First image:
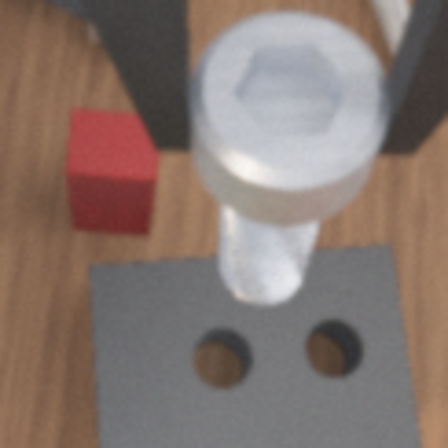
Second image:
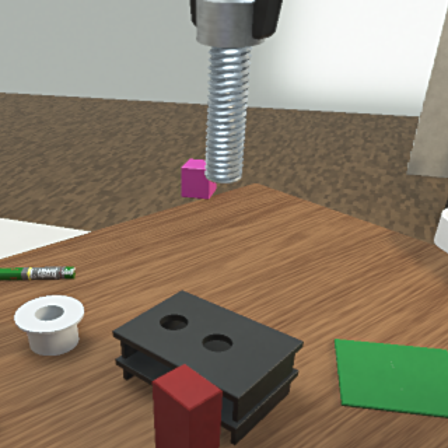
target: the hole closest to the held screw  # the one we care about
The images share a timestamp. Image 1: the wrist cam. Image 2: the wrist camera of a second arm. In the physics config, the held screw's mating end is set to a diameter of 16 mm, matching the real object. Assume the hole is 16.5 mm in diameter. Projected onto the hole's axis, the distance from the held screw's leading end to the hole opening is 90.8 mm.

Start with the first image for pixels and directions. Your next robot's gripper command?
Swing the held screw's rear end 5.0 degrees right and 4.6 degrees toward the bottom of the picture, pivoting on its tip. Shift the held screw 2.5 mm right and 3.8 mm toward the bottom of the picture. Then push it straight in.
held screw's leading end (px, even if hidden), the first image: [261, 263]
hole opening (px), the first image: [222, 358]
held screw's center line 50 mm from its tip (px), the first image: [281, 147]
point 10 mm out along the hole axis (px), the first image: [226, 352]
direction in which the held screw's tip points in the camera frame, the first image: [-0.04, 0.37, 0.93]
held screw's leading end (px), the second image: [223, 176]
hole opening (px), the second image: [217, 342]
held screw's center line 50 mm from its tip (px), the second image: [230, 44]
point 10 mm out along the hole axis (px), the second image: [218, 327]
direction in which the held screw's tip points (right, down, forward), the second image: [0.02, 0.75, 0.67]
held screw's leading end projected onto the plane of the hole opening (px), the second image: [215, 347]
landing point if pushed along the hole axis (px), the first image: [213, 344]
